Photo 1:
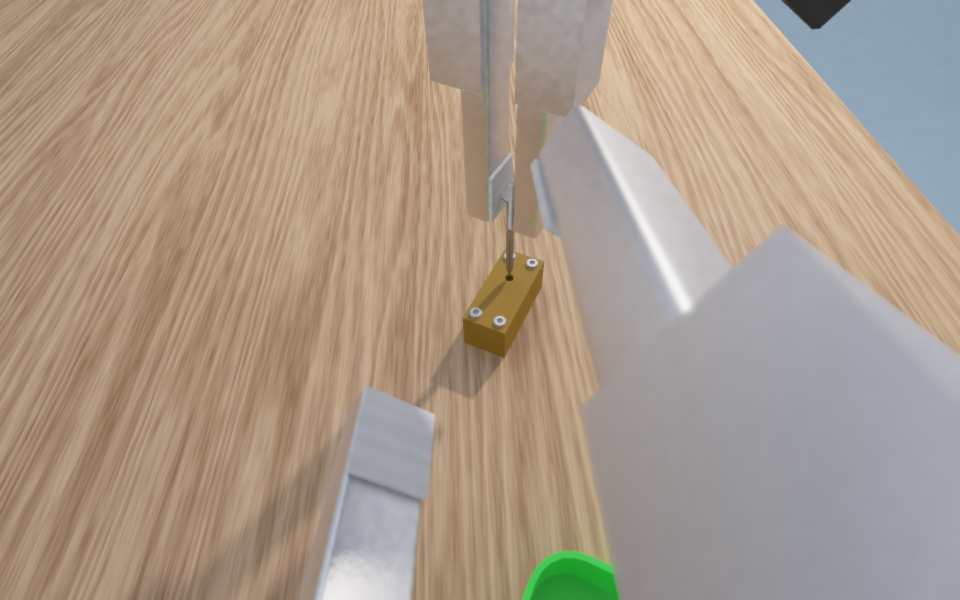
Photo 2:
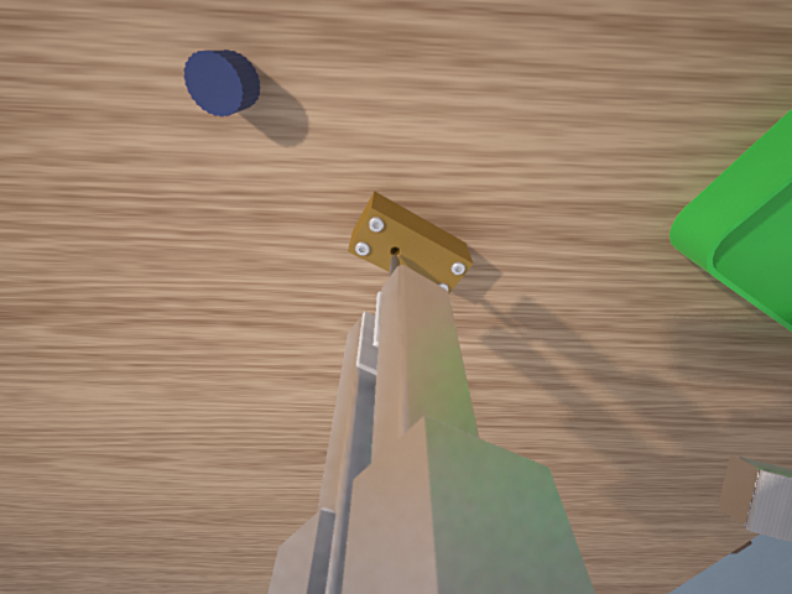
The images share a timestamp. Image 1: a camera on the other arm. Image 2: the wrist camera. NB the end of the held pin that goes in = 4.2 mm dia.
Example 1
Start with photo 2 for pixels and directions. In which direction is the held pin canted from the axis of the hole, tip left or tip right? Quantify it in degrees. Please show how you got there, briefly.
Tip at (395, 254)
10 mm back along its center line: (394, 264)
If it were straight, that would be at (394, 264)
The difference has a component of 0.1 px left
At about 2.2 px/mm, that's 0.1 / 2.2 = 0.0 mm
Its back end leans asin(0.0 / 10) = 0° that way
So: 0 degrees
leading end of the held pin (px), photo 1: (509, 274)
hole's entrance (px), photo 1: (509, 277)
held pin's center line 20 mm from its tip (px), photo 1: (509, 249)
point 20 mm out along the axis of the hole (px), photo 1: (510, 253)
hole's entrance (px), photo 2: (395, 251)
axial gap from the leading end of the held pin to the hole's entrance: 2.3 mm
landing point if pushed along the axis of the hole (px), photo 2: (395, 251)
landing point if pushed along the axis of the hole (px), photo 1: (509, 277)
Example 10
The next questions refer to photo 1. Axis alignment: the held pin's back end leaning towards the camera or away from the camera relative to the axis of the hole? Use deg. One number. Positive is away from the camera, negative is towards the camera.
0
